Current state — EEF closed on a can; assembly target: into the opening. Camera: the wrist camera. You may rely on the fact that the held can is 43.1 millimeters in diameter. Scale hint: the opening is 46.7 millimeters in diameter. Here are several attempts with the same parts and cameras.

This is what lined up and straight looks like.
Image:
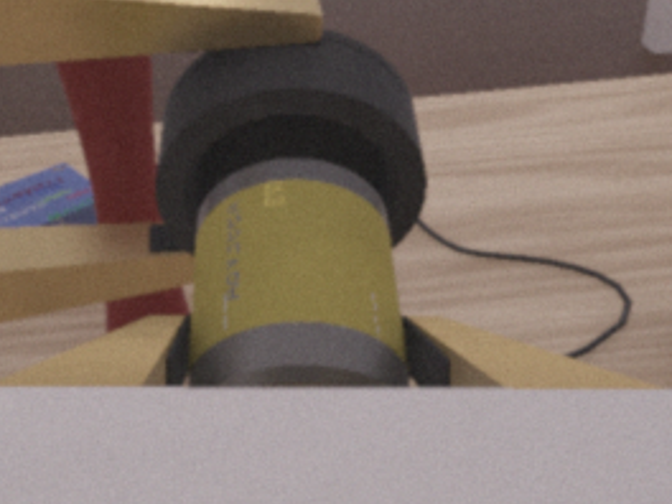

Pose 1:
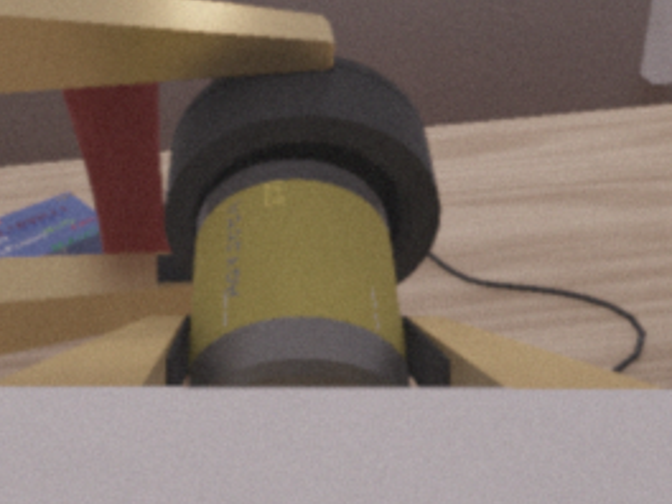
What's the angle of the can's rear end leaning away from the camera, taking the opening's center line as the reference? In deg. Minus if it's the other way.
0.0

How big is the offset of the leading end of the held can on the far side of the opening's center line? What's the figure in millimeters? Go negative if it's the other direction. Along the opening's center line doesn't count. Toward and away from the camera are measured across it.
-0.9

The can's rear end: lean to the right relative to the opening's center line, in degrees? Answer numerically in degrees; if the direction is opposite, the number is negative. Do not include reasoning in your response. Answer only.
0.0
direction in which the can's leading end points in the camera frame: [0.01, -0.71, 0.70]

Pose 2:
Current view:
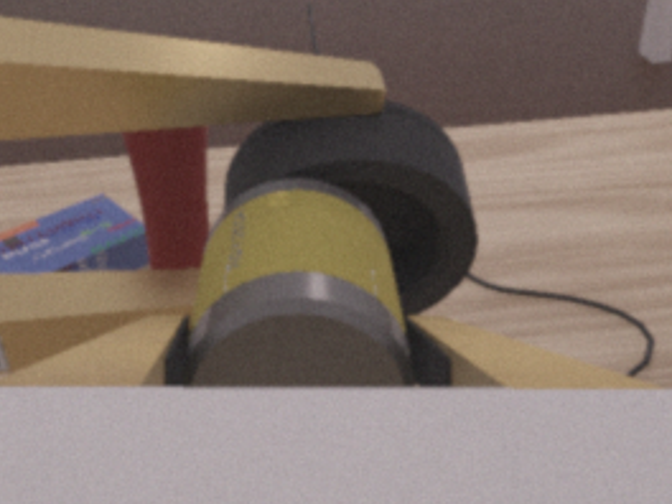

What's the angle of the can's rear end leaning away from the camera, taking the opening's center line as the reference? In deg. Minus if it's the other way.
-20.3

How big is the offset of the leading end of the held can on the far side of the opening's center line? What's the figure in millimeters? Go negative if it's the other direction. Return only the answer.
-9.9
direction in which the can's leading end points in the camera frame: [0.05, -0.46, 0.89]

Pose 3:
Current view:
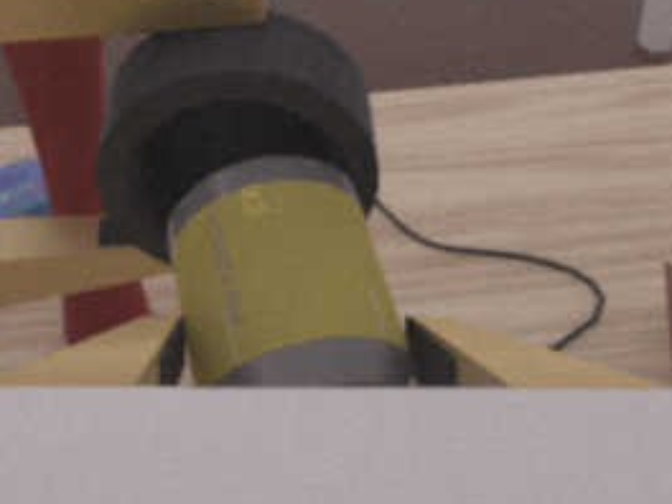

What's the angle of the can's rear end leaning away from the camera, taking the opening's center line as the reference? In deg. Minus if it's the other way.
7.0

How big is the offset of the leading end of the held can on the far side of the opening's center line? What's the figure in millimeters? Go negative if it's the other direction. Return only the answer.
4.1

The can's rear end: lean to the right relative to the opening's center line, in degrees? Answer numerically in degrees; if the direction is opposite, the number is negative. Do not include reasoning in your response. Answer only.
11.5
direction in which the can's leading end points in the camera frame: [-0.19, -0.80, 0.57]

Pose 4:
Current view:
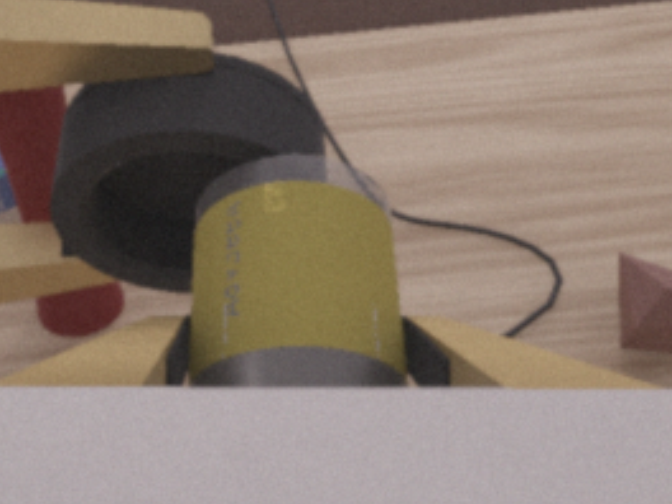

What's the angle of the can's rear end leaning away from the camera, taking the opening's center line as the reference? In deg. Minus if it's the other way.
0.2

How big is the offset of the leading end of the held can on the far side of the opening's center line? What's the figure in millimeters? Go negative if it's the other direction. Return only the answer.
-5.7

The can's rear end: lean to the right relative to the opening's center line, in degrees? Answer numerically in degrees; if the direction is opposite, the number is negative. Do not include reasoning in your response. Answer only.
0.0
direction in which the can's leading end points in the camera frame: [0.01, -0.83, 0.55]

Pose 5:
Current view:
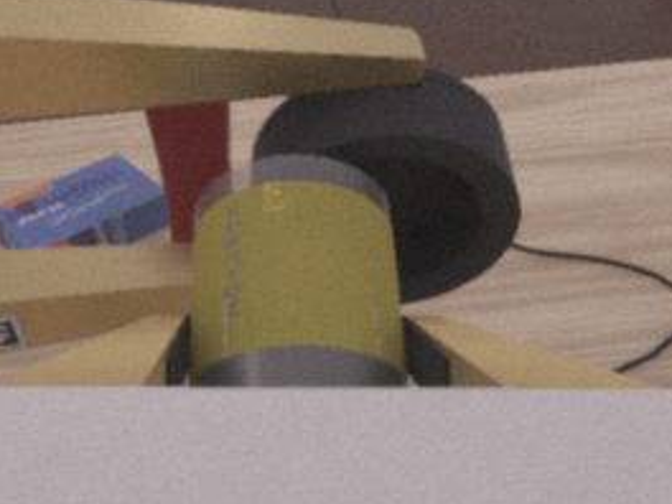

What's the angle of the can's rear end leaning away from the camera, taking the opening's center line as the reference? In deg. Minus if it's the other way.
4.6

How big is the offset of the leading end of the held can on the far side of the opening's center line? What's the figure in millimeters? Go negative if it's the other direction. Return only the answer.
-15.6

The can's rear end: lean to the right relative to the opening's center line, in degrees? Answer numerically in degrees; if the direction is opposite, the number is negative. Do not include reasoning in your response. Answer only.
-0.4
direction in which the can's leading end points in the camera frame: [0.00, -0.83, 0.56]
